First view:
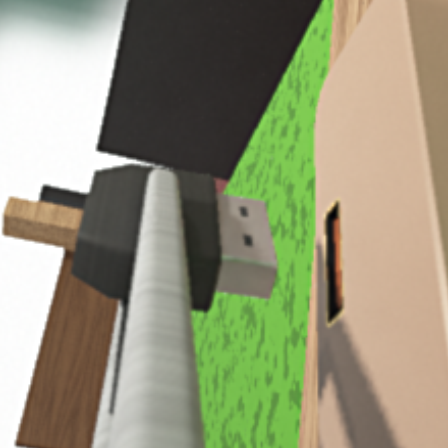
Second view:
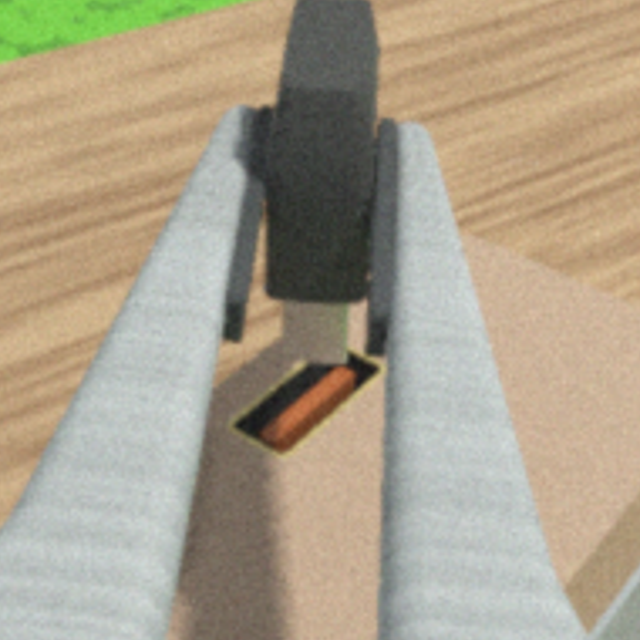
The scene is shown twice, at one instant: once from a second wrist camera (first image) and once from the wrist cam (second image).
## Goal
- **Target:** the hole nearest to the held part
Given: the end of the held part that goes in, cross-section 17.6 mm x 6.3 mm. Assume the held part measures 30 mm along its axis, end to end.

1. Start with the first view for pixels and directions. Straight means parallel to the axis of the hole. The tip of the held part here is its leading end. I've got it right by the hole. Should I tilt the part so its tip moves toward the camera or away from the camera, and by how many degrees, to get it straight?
Tip away from the camera, 2°

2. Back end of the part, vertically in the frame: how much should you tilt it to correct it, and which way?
3°, up

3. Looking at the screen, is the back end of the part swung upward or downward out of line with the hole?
downward
